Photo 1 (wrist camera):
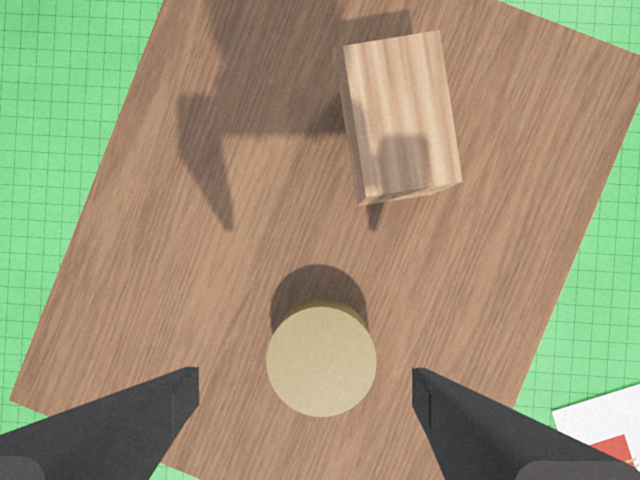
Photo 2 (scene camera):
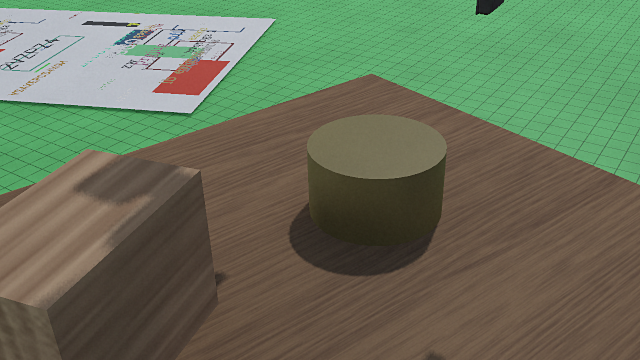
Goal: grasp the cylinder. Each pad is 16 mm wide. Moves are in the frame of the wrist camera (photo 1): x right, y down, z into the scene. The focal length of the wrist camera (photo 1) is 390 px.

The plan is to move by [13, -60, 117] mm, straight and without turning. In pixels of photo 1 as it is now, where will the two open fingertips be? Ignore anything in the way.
[268, 240] and [391, 239]

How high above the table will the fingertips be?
-8 mm

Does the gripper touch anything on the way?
Yes
